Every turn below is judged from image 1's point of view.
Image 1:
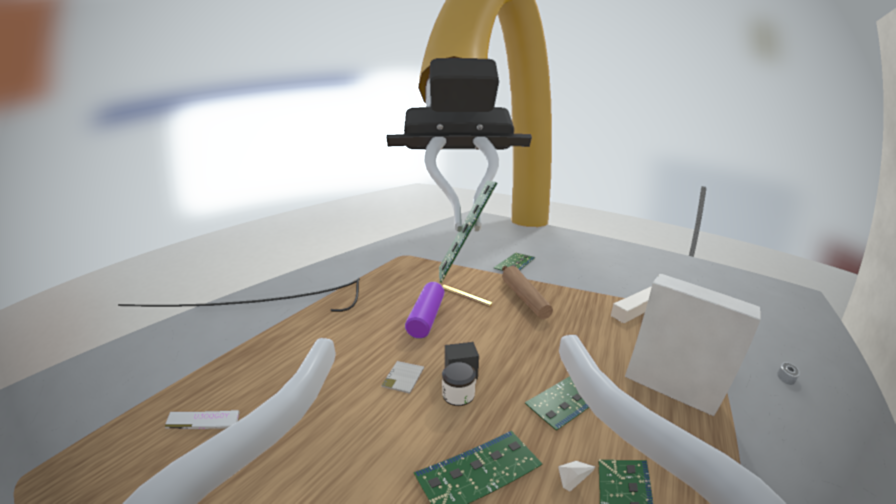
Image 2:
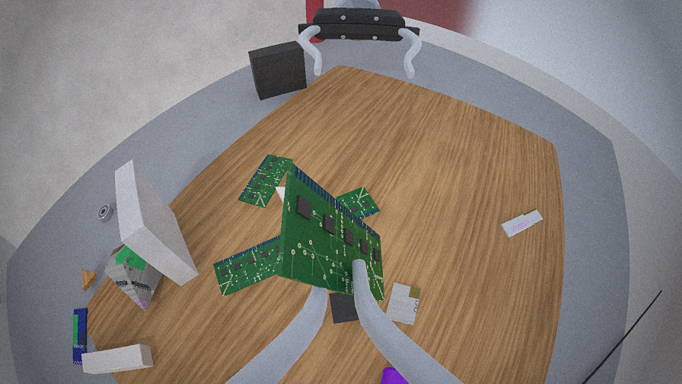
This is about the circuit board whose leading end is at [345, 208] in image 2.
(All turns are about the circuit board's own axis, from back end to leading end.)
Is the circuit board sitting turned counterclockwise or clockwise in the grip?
clockwise
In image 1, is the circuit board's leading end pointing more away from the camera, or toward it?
toward
